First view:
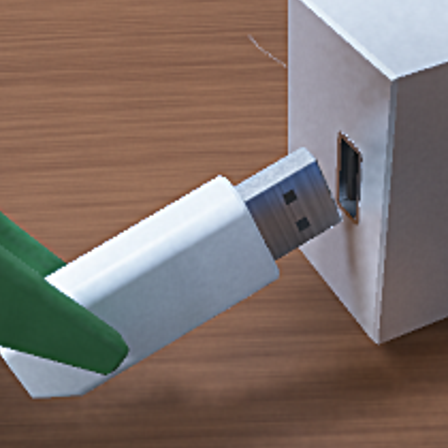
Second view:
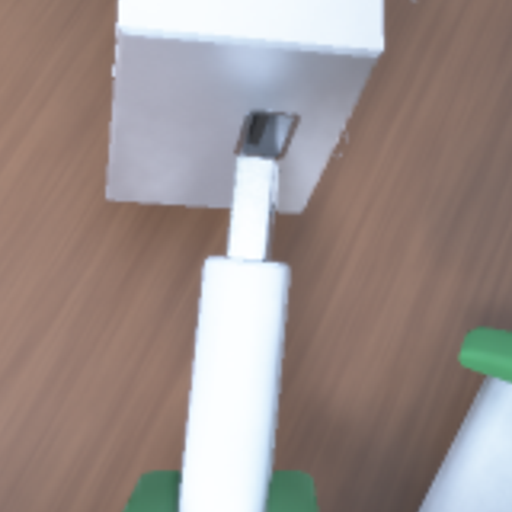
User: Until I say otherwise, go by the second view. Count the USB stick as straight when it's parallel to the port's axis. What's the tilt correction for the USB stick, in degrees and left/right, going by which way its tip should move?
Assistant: 4° left

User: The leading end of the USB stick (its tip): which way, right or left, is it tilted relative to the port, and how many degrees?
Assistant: Right, 4°

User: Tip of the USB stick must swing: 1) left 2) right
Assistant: 1

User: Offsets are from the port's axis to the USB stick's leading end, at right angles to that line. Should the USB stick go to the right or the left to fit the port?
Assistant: It should go to the right.

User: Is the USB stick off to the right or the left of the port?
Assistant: It's off to the left.

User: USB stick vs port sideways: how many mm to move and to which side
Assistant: 0.8 mm, right

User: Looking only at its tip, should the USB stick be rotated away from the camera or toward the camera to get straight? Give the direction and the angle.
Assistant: Away from the camera, 17°

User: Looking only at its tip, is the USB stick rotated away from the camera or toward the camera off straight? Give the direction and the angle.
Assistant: Toward the camera, 17°

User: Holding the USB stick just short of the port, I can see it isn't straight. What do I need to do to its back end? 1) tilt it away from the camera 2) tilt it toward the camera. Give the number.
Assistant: 2
